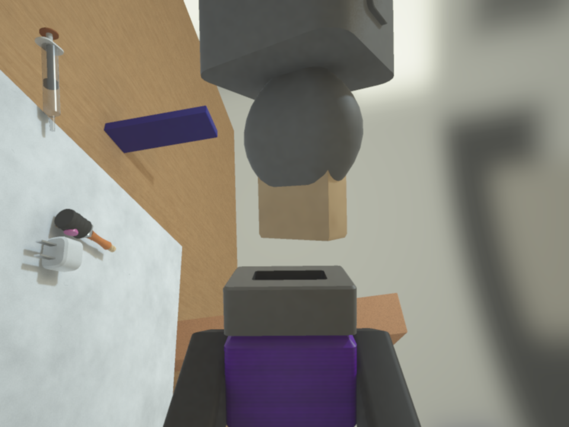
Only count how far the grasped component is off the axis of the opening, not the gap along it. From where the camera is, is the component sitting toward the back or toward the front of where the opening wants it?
front
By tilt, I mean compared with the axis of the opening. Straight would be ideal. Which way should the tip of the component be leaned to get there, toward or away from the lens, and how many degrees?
Away from the lens, 2°
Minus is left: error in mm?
2.0 mm
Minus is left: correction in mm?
-2.0 mm
